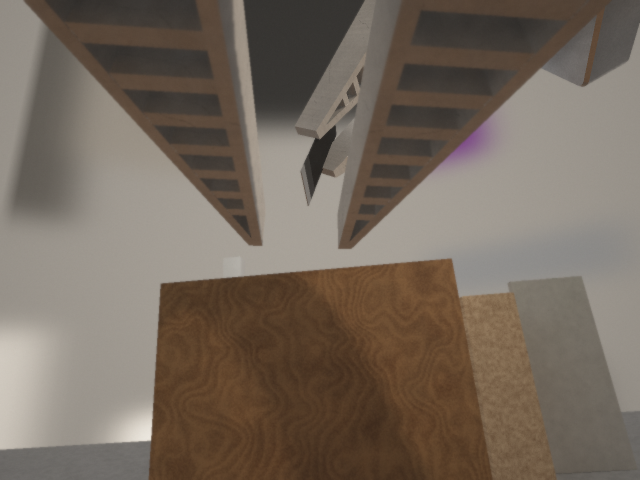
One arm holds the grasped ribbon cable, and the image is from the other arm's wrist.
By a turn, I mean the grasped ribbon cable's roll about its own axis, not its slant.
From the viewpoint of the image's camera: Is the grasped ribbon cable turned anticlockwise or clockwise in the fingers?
Clockwise
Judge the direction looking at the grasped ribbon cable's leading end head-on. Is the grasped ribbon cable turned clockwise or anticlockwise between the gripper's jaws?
Clockwise
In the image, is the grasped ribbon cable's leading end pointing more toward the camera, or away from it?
Toward
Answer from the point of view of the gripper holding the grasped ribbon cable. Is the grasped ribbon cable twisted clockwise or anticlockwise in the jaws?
Anticlockwise
